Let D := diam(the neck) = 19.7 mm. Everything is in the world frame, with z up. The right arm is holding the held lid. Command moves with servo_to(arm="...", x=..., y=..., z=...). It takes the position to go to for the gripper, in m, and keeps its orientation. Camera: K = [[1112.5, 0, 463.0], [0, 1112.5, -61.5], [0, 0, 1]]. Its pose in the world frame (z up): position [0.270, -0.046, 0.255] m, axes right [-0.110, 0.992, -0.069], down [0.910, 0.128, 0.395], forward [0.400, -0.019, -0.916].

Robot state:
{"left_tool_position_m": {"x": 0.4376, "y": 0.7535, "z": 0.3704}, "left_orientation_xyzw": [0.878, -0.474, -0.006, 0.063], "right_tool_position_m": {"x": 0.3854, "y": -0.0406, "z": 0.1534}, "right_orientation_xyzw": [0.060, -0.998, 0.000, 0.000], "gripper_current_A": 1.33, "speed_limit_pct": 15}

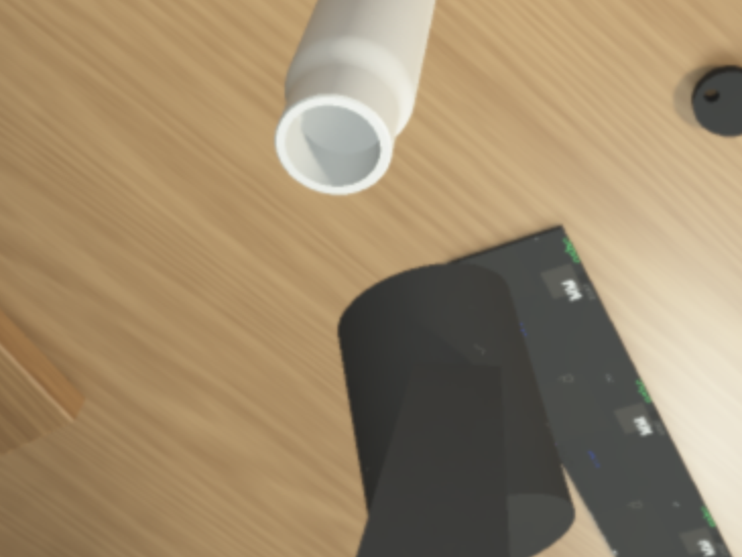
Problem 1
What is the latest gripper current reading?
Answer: 1.33 A
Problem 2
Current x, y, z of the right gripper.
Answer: {"x": 0.3854, "y": -0.0406, "z": 0.1534}
